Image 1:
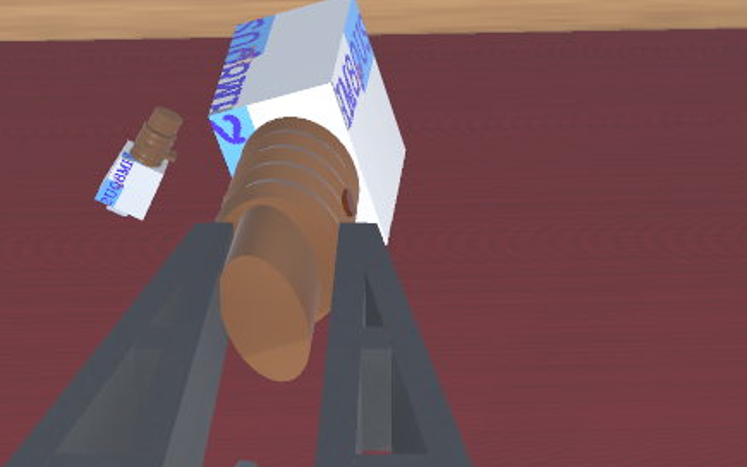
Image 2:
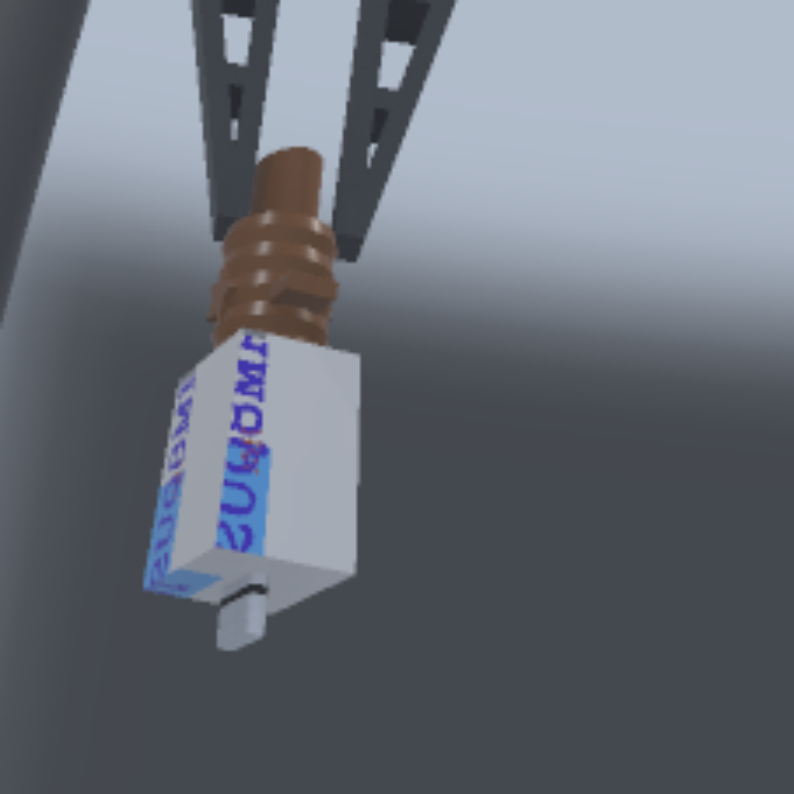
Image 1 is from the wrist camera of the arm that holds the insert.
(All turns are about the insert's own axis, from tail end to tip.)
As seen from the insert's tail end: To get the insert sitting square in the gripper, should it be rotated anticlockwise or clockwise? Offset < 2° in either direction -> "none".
clockwise

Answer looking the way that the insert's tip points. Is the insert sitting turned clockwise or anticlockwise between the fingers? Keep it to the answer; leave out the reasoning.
anticlockwise

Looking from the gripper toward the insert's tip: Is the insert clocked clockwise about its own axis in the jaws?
no
